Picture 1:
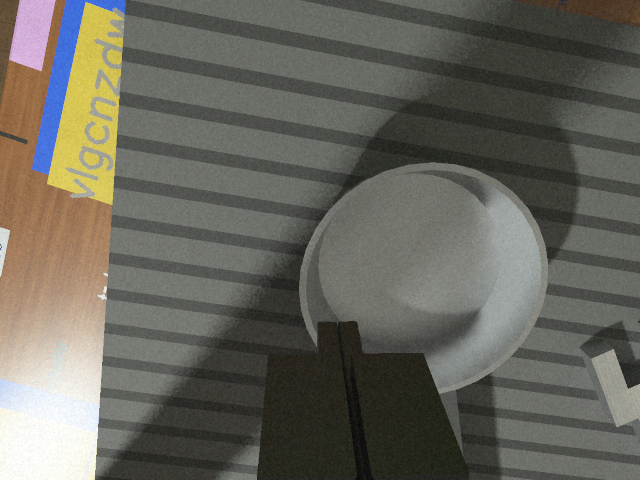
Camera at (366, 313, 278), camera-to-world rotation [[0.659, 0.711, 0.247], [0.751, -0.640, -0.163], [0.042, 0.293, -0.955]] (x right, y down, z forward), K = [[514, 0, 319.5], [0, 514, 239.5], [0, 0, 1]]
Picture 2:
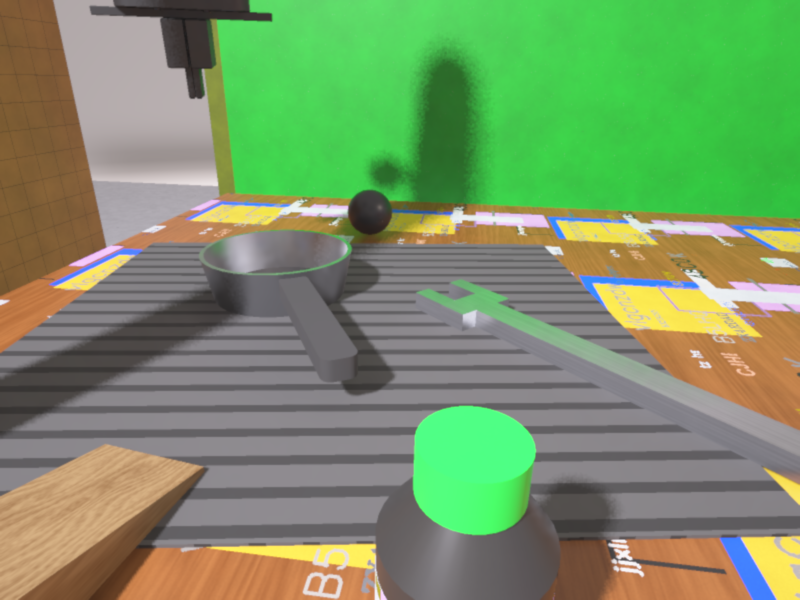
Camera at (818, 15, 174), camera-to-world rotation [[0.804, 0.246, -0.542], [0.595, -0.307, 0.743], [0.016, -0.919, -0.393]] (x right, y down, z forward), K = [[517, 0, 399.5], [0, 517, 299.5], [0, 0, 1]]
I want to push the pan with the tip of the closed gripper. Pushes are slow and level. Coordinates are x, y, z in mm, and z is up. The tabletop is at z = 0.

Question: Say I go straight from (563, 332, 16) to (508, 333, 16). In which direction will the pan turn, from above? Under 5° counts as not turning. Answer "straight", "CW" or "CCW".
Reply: CCW
